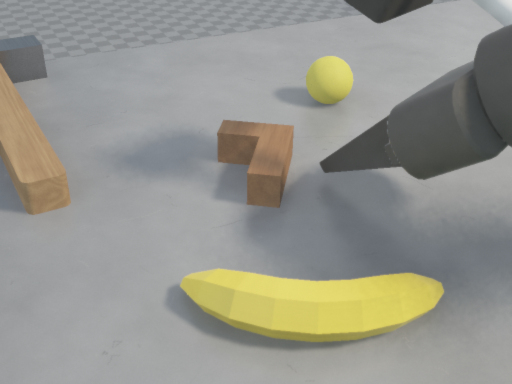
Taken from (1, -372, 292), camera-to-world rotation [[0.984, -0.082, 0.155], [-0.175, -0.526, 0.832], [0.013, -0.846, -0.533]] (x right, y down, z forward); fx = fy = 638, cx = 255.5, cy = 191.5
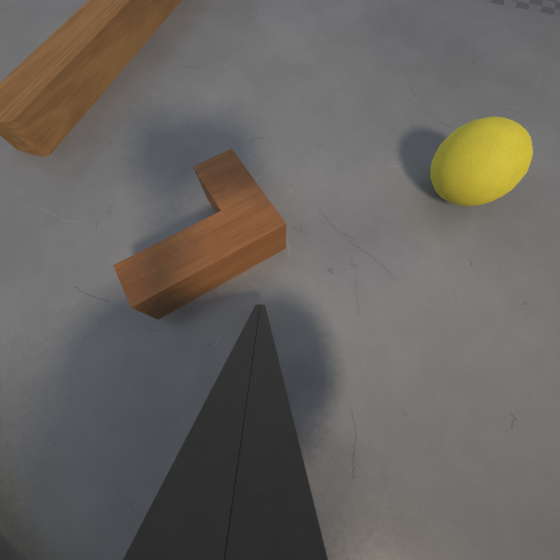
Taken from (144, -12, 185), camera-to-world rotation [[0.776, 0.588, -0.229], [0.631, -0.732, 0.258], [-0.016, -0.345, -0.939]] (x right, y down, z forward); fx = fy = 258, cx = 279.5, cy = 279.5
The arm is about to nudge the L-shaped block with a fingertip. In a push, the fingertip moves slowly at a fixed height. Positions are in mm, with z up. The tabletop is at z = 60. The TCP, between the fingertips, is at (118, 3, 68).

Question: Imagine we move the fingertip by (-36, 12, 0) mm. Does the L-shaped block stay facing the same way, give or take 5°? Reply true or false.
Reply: true

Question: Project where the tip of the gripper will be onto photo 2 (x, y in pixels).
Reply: (221, 248)

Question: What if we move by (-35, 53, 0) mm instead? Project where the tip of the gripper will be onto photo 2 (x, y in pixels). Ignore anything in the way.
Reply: (275, 196)
